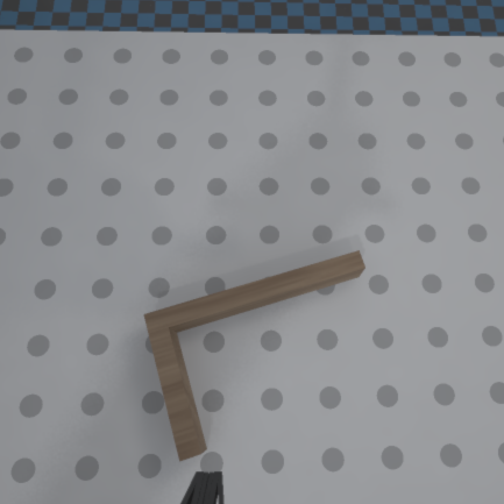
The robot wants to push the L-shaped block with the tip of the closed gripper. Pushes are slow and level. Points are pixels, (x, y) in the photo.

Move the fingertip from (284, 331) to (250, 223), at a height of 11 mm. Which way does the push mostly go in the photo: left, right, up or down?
up

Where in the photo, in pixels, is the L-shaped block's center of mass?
(231, 327)

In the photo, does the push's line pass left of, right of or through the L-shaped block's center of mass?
Right of it

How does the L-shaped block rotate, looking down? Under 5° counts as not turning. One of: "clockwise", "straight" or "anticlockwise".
anticlockwise
